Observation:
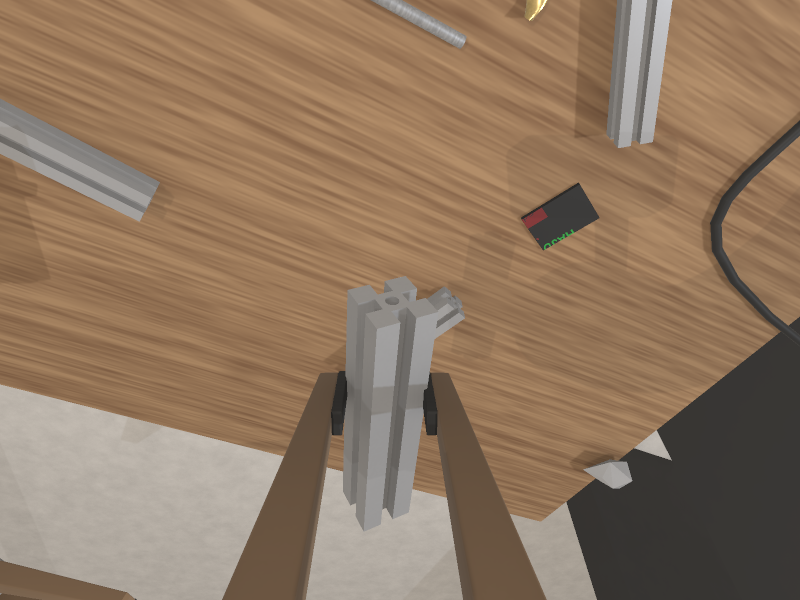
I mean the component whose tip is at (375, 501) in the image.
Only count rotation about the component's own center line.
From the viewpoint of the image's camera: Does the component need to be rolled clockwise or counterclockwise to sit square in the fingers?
clockwise
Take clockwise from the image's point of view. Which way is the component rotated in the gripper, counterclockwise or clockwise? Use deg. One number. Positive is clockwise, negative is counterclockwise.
-27
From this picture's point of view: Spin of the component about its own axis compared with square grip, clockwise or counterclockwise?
counterclockwise
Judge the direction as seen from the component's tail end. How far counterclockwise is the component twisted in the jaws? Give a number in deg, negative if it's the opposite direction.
27
